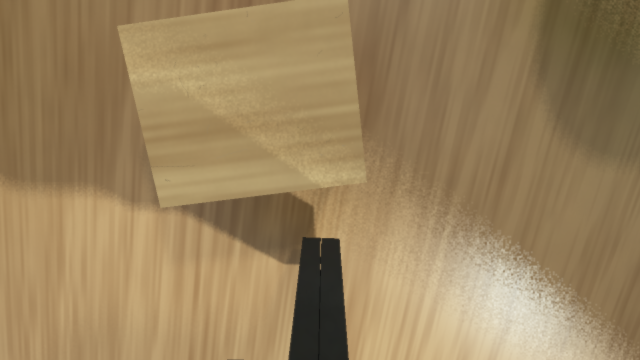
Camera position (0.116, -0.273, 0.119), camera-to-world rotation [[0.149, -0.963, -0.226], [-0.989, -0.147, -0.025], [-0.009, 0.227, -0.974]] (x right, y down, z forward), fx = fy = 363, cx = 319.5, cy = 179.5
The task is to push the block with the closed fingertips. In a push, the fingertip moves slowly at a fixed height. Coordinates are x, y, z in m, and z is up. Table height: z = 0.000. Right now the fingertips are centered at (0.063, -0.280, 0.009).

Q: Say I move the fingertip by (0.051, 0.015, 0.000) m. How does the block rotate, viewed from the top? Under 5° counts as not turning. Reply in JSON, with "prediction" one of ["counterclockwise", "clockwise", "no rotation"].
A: {"prediction": "counterclockwise"}

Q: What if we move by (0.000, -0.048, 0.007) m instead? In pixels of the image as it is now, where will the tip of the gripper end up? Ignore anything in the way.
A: (471, 296)

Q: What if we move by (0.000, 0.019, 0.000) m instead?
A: (263, 254)
